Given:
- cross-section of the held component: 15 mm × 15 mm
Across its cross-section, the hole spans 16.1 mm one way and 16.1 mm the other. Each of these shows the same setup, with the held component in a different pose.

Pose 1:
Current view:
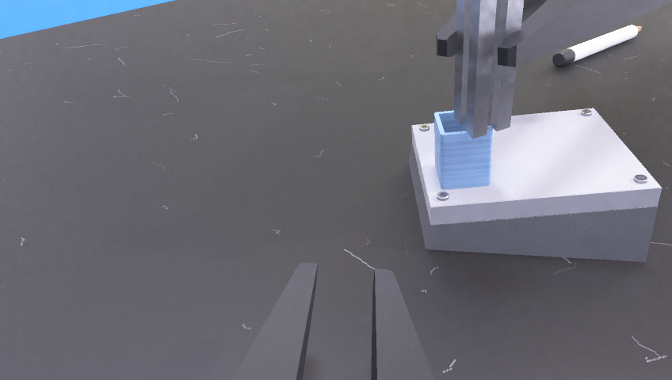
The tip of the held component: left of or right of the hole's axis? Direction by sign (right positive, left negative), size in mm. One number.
6.8
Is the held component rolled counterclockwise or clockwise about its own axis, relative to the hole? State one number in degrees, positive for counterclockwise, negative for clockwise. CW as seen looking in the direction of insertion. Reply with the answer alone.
18
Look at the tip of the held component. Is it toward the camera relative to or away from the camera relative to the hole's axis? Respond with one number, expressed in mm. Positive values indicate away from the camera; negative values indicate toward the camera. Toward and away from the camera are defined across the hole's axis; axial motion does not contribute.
-5.2
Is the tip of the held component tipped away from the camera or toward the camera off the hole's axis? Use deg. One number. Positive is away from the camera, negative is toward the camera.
10
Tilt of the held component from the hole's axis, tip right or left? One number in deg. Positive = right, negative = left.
-1

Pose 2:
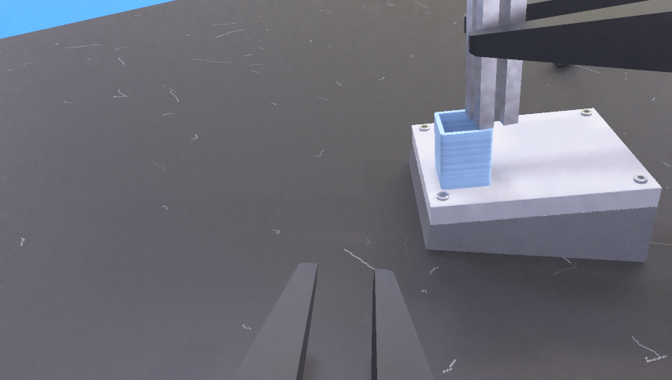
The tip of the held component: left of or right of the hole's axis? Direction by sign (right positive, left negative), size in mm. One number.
10.5
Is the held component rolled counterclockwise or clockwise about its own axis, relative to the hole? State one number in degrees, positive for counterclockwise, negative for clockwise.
10
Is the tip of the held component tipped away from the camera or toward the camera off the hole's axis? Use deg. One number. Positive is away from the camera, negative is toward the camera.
1
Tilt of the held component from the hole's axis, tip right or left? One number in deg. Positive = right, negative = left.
0

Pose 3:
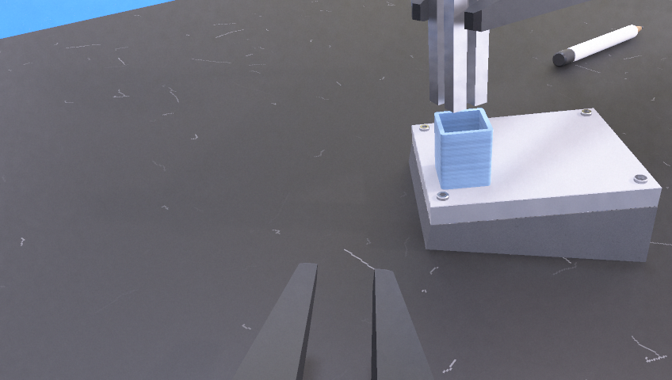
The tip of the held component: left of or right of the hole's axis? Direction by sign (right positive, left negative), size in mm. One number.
-1.9
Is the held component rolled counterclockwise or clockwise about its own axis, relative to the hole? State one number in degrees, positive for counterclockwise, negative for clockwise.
27
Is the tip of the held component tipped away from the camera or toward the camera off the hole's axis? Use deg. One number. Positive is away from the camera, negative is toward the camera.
-3
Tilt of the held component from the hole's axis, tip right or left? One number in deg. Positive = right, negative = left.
0

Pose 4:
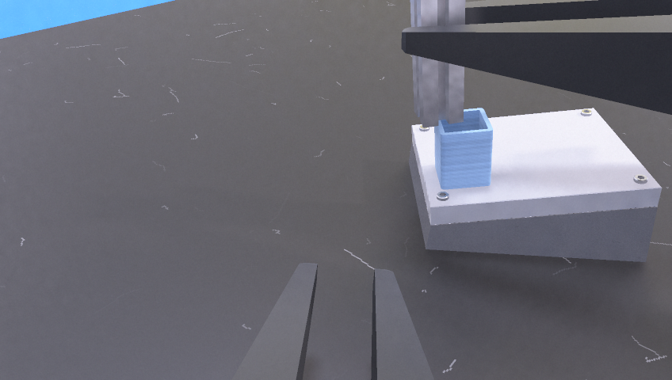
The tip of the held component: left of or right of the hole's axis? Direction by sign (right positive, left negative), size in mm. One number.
-9.2
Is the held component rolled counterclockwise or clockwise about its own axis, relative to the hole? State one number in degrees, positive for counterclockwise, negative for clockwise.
8
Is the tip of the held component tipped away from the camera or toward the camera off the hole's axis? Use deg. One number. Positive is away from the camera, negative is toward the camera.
0
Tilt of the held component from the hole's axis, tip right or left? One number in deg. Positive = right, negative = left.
0

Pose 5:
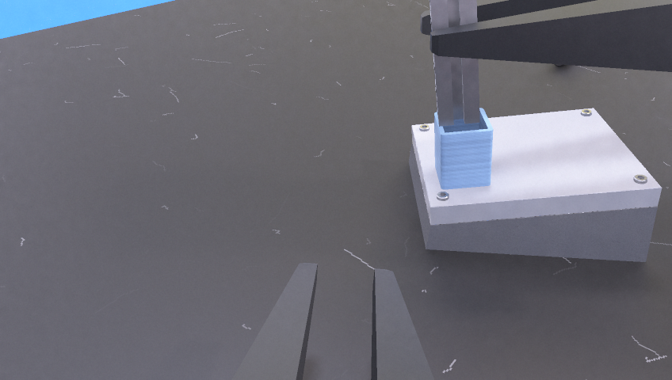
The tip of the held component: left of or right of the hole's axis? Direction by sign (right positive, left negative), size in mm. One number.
-1.9
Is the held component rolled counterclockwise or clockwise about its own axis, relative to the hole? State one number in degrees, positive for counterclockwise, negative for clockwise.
-5
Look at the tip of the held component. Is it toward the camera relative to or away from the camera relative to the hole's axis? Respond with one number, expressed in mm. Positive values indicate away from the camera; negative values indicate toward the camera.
0.7
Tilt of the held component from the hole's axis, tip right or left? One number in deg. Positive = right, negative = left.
3

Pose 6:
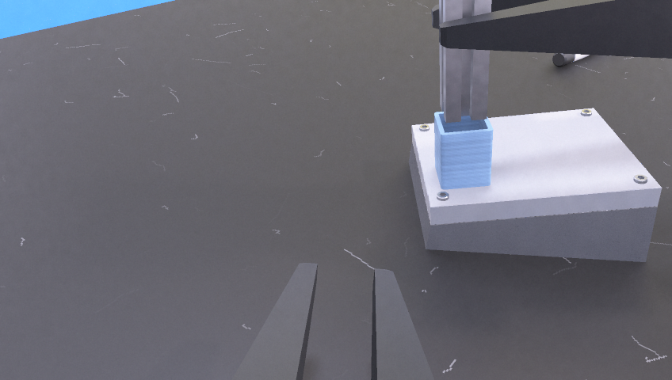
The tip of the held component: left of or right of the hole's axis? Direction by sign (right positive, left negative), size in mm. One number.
0.0
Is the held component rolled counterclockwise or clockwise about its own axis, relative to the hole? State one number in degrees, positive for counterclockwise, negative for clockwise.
0
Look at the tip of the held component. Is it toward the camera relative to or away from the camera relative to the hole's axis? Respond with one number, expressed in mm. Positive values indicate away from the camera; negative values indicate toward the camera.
0.0
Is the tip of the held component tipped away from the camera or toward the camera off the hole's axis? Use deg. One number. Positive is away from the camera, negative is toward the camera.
0
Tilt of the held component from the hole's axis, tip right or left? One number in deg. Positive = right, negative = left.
0

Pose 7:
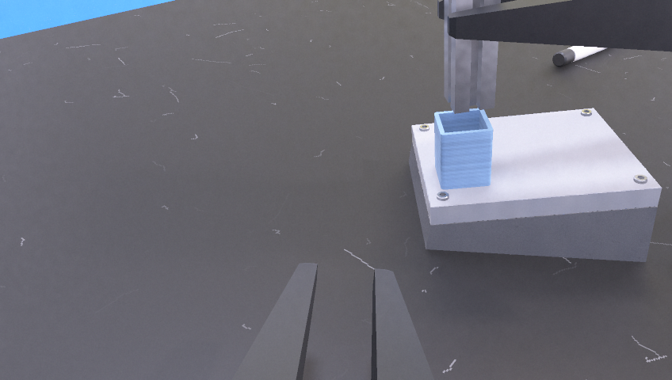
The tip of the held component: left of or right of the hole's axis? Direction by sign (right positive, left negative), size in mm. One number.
2.1
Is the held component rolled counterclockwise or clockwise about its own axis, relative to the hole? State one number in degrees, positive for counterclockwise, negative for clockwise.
6
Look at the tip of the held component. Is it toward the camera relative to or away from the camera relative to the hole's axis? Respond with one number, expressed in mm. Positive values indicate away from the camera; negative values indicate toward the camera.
2.9
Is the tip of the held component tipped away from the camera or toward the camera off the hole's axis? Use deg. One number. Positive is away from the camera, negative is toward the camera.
2
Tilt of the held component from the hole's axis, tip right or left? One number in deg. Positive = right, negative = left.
0

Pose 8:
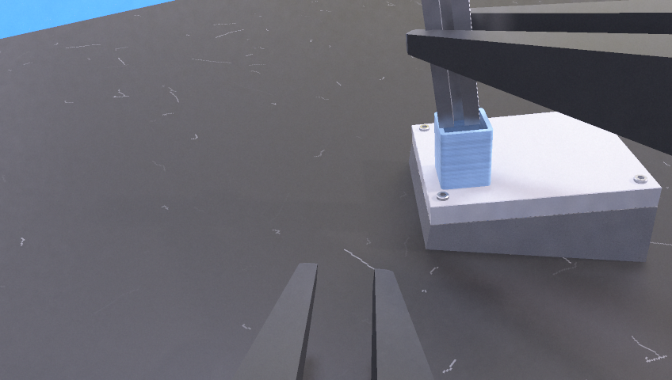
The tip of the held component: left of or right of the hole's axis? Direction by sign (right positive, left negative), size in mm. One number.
-1.3
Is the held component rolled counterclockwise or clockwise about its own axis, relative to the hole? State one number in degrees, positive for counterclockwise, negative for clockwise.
-10
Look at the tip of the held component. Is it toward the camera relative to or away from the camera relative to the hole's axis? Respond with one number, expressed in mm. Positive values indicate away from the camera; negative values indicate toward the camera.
1.4
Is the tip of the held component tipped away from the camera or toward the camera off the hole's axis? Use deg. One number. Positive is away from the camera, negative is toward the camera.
5
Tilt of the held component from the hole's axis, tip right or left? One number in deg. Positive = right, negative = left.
6
